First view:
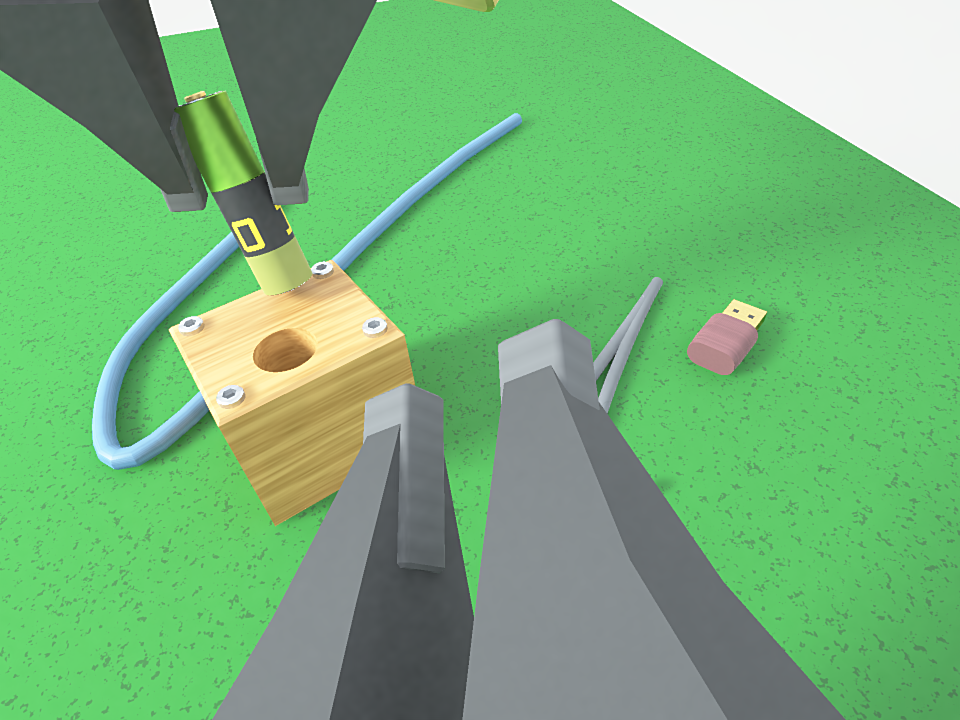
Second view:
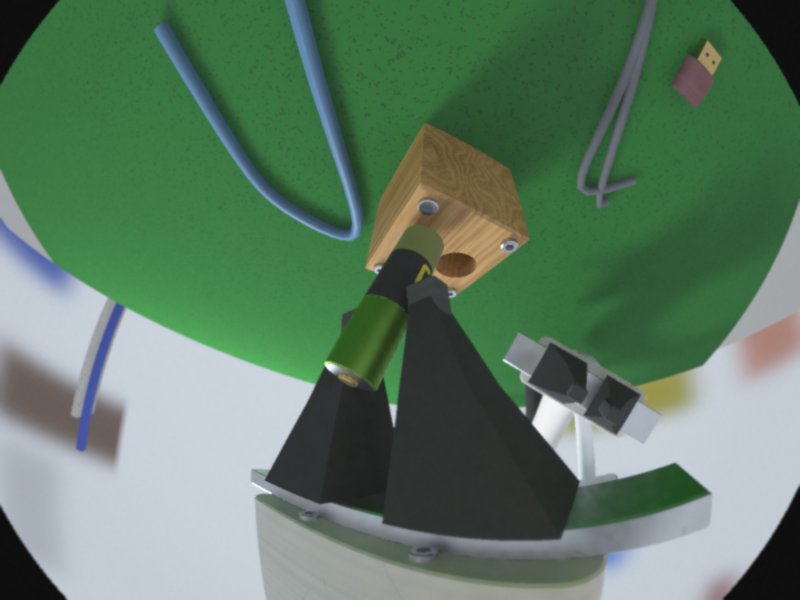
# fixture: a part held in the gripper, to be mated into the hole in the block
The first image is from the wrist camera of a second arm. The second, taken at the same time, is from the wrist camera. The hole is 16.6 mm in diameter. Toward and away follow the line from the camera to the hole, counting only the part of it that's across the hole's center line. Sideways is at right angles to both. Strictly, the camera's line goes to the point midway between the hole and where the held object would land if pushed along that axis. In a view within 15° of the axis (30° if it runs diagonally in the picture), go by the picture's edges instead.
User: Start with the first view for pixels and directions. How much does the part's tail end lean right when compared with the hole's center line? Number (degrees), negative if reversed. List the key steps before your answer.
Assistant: Tip at [288, 283]
50 mm back along its center line: [196, 99]
If it were straight, that would be at [224, 104]
The difference has a component of 24.5 px left
At about 4.51 px/mm, that's 24.5 / 4.51 = 5.4 mm
Its tail end leans asin(5.4 / 50) = 6° that way, so its tip points right
Final answer: -6
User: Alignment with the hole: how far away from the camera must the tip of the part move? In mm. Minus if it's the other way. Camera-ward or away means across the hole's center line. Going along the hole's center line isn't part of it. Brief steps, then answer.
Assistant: The first view: tip at [288, 283], hole at [285, 349]
The second view: tip at [423, 241], hole at [455, 265]
Let g be the gap along the axis, d the offset away from the first view's camera, and s the offset to the right in the first view
s ≈ 6.9 mm
In the first view it looks 16.7 mm out along the axis: 0.78 g + 0.63 d - 0.02 s = 16.7
In the second view it looks -8.2 mm out along the axis: 0.81 g - 0.42 d - 0.42 s = -8.2
Solving: g = 4.5 mm, d = 21.2 mm
Final answer: -21.2
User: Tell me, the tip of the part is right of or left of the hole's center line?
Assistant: Right
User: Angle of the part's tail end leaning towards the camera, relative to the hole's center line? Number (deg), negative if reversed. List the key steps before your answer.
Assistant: If it were straight, the part would be seen about 56° from end-on
It's seen about 74° from end-on
Its tail end leans 74 - 56 = 18° farther from the camera, so its tip points closer to the camera
Final answer: -18
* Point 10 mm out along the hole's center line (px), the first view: [273, 319]
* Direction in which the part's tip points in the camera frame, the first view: [0.29, 0.82, 0.49]
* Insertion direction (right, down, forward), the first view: [0.07, 0.72, 0.69]
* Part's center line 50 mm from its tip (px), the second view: [349, 378]
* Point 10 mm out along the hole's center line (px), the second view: [456, 287]
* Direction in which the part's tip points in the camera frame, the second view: [0.41, -0.75, 0.51]
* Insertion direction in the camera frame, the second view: [0.11, -0.86, 0.49]
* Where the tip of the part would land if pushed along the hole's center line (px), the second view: [424, 231]
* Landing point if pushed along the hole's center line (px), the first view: [293, 296]
